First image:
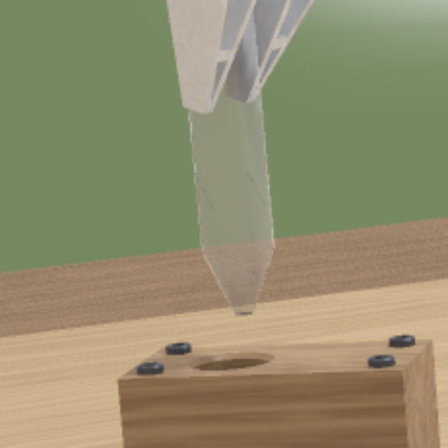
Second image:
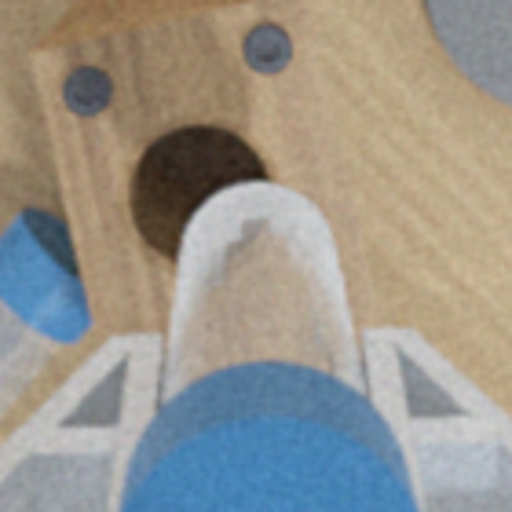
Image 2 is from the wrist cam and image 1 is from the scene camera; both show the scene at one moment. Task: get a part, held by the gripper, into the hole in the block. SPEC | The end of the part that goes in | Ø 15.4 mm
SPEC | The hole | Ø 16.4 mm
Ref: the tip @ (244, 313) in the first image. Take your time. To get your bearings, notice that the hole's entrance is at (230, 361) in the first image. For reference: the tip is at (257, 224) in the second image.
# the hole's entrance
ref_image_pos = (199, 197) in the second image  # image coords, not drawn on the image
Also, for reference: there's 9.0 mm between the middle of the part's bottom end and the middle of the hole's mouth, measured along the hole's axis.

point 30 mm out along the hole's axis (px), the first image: (218, 220)
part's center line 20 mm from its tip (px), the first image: (235, 220)
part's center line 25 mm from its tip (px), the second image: (259, 296)
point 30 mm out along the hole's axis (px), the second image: (188, 280)
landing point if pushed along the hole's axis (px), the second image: (257, 202)
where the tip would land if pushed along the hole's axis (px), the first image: (247, 354)
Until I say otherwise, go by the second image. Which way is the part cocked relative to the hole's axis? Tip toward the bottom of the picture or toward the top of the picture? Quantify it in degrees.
down, 1 deg
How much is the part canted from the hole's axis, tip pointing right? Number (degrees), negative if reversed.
0
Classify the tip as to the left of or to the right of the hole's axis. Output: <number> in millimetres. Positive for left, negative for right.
-6.5
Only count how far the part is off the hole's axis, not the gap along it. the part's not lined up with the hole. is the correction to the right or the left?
to the left
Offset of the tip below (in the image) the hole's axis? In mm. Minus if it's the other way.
+0.6
